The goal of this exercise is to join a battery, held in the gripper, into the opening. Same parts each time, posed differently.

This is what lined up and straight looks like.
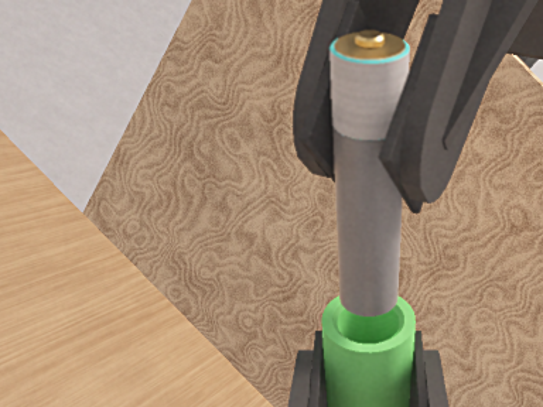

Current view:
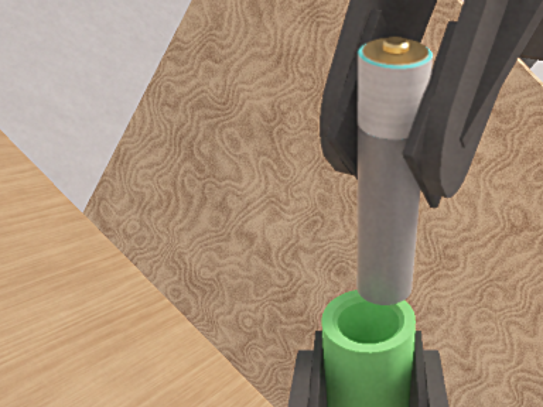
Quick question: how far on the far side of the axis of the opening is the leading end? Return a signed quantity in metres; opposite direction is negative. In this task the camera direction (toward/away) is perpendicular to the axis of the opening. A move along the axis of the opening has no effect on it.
0.006
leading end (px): (384, 288)
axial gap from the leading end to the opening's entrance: 0.002 m

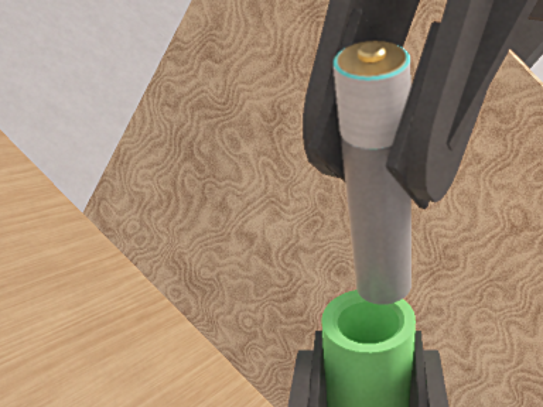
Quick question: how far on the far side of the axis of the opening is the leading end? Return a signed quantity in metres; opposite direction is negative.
0.006
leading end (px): (383, 285)
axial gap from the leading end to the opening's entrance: 0.003 m

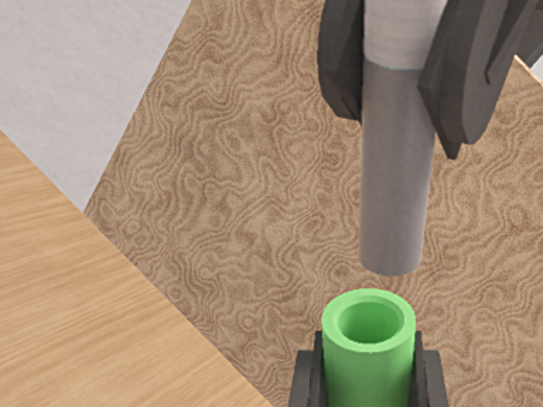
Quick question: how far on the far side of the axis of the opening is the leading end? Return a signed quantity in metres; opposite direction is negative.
-0.002
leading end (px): (389, 258)
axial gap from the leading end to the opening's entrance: 0.015 m

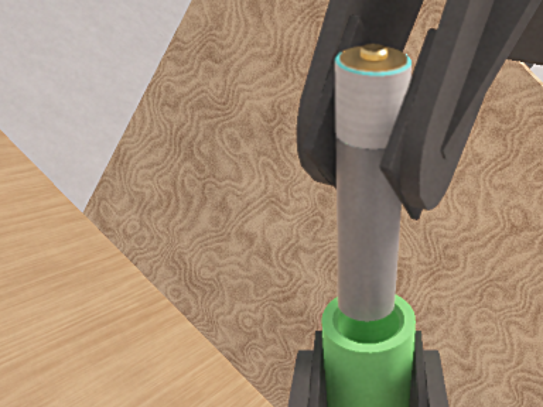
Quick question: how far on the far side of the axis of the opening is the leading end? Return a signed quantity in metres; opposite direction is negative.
0.001
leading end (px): (366, 304)
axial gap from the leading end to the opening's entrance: 0.002 m

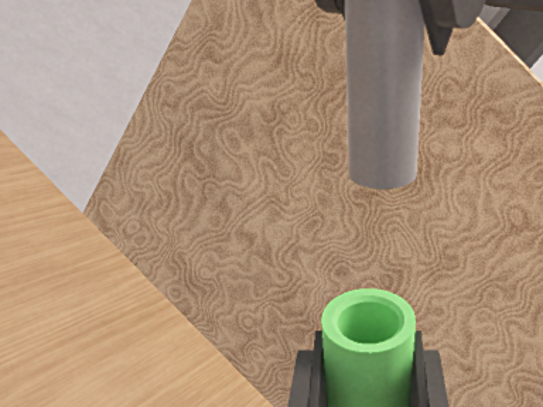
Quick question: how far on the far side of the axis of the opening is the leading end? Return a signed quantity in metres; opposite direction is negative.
0.001
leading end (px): (382, 176)
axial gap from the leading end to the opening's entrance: 0.029 m

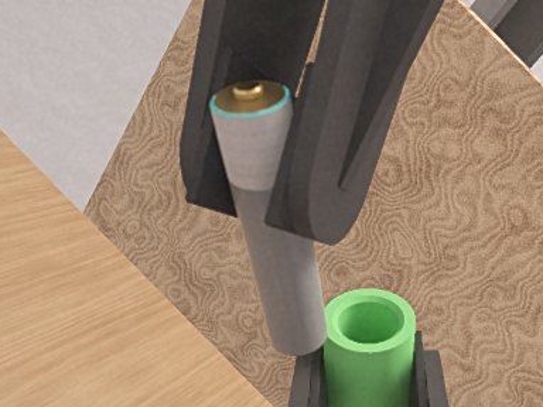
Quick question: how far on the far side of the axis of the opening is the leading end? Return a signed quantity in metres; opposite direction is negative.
-0.004
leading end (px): (299, 336)
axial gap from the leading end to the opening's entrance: 0.001 m

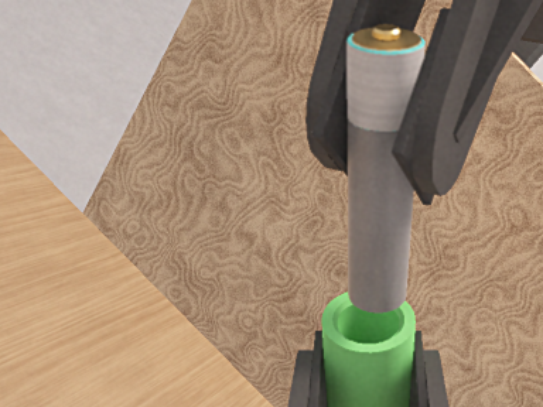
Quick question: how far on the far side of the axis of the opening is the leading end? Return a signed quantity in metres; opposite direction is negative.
0.001
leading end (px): (377, 296)
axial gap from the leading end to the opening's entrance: 0.005 m
